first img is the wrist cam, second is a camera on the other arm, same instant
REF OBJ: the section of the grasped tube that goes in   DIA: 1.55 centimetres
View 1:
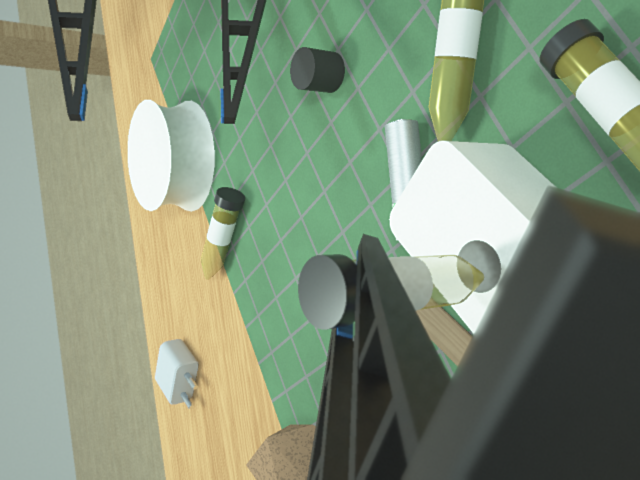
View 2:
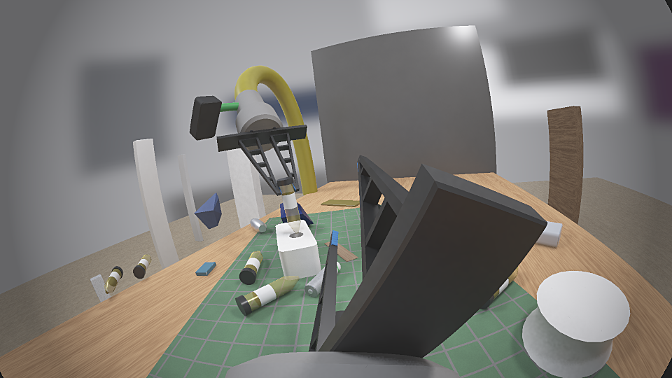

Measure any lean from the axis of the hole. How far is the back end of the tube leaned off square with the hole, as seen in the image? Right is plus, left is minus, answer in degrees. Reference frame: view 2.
-3°
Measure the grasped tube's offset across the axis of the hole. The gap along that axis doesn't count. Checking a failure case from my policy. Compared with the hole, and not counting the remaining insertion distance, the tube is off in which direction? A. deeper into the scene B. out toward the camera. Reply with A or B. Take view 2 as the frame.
A
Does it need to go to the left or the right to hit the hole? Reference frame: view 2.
left
